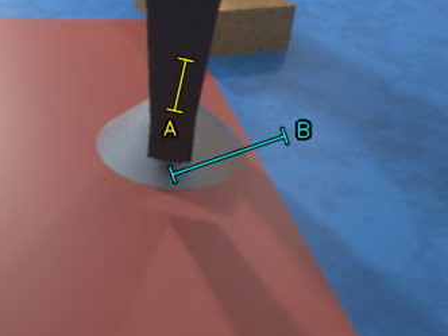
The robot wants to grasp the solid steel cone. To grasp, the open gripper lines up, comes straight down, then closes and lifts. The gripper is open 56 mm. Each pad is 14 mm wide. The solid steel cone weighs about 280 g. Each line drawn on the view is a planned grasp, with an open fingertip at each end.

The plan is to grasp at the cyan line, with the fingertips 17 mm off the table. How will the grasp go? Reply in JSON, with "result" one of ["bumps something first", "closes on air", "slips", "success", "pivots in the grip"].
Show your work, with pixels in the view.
Open fingertips: (172, 174) and (284, 136)
Way in: clear.
Between the pads: nothing. They close 16 mm short of it.
Answer: {"result": "closes on air"}
